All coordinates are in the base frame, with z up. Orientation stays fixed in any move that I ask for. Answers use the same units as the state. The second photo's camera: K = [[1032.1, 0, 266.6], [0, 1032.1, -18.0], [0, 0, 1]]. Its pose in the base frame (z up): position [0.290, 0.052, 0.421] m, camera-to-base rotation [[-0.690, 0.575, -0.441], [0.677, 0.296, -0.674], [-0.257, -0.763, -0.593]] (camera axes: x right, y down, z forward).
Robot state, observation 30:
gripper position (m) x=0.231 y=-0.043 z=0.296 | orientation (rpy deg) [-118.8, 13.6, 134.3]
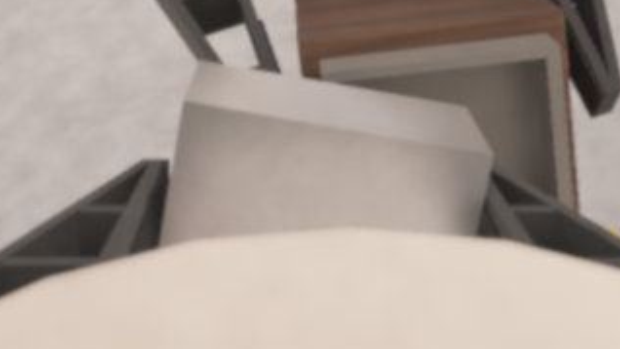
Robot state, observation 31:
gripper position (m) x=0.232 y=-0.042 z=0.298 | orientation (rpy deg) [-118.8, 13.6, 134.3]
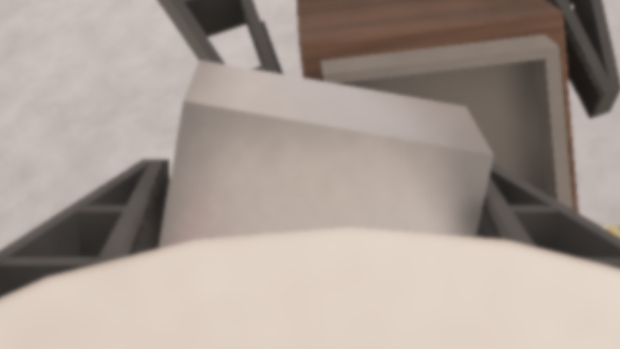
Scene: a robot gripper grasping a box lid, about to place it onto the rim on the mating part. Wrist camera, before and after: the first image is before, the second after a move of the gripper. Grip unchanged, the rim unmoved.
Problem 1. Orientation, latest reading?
[-118.8, 13.6, 134.3]
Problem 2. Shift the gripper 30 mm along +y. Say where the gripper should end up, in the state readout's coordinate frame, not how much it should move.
x=0.232 y=-0.012 z=0.298
